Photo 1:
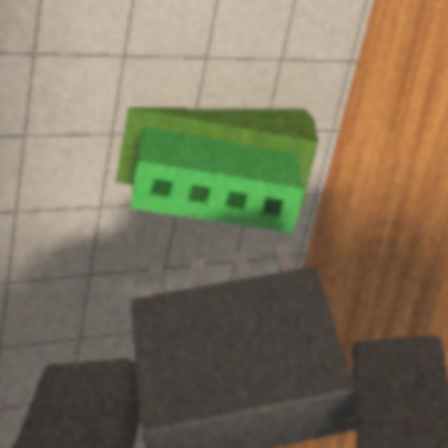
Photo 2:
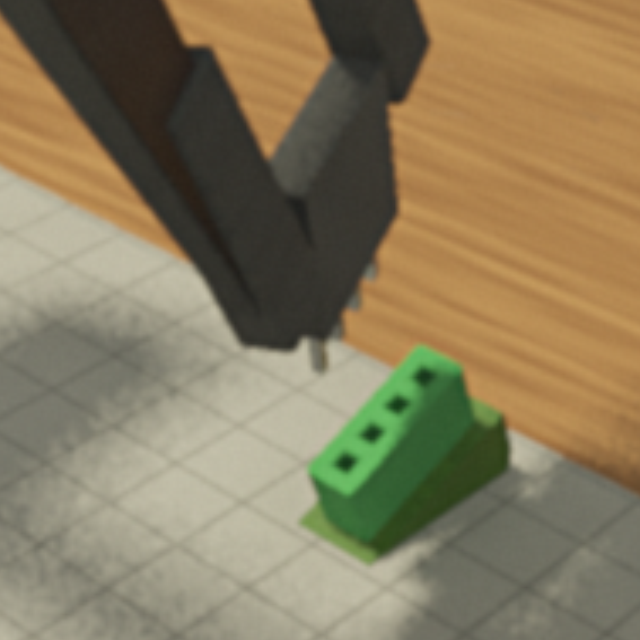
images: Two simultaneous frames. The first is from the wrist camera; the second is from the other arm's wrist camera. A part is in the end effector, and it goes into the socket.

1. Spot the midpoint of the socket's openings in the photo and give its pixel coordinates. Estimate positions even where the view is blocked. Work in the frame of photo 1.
[217, 198]
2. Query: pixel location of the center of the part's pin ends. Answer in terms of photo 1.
[219, 261]
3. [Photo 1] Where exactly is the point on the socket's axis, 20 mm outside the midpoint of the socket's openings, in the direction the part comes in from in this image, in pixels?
[217, 280]
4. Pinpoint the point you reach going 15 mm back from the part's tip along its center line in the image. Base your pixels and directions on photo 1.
[235, 341]
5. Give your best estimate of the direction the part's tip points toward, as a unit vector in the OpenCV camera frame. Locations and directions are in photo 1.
[-0.25, -0.54, 0.80]
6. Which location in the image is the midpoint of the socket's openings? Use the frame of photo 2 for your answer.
[384, 418]
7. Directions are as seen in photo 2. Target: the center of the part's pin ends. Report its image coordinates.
[346, 321]
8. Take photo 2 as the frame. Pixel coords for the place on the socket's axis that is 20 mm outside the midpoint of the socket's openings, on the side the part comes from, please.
[351, 313]
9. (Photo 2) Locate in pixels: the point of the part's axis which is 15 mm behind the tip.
[333, 224]
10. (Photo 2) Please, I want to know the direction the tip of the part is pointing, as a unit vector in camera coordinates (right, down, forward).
[0.14, 0.59, 0.79]
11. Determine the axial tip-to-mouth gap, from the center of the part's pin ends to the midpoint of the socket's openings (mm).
17.8
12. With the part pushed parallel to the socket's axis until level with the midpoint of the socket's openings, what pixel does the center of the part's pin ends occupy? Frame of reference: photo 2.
[376, 414]
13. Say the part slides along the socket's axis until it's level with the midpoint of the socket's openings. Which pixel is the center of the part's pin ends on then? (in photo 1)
[218, 190]
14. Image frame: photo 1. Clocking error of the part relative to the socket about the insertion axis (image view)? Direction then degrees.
CCW 18 deg
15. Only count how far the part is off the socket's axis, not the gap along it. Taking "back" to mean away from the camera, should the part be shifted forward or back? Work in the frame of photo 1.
back
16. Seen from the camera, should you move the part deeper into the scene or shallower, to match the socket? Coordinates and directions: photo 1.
Deeper
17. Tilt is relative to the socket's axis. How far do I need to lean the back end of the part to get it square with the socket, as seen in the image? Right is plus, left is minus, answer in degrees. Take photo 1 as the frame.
-7°
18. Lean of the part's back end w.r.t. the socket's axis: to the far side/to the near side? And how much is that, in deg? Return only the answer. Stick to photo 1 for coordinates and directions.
3 degrees to the far side
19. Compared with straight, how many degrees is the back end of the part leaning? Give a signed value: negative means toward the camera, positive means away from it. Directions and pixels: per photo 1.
+3°
